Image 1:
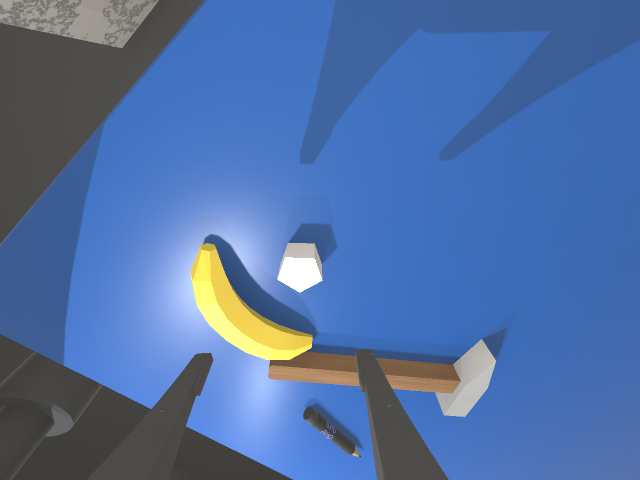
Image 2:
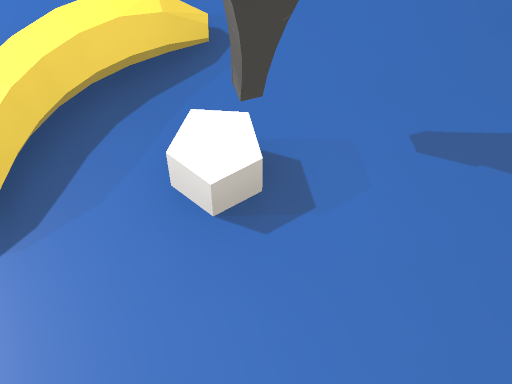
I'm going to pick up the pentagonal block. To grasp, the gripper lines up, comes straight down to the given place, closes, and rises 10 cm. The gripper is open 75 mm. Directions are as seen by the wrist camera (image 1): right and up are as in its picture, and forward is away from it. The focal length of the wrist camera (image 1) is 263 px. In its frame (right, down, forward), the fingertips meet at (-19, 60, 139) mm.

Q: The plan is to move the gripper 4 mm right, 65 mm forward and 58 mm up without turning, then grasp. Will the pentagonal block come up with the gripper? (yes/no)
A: no

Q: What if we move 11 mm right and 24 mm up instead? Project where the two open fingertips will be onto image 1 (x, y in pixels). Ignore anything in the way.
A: (233, 310) and (376, 306)

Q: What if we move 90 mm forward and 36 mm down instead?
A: (255, 352) and (341, 349)
